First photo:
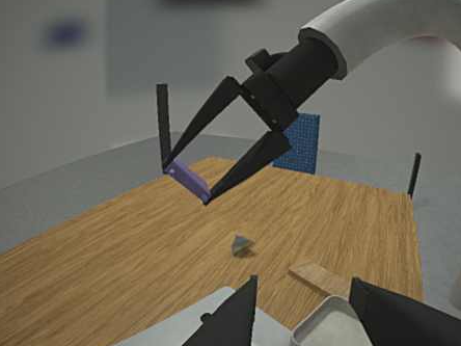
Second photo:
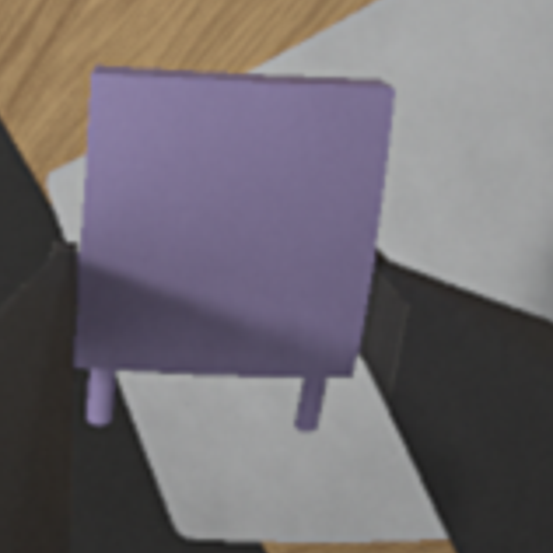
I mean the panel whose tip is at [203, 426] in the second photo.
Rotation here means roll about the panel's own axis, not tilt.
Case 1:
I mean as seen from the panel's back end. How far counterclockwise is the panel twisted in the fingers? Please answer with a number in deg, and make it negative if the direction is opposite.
-4.2
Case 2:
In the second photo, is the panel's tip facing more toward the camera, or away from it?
away
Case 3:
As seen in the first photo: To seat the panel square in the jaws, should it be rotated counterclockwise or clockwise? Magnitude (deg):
clockwise, 4.2°
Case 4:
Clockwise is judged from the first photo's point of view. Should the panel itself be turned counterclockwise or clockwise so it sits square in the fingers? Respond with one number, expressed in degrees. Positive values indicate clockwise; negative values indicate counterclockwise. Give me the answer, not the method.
4.2
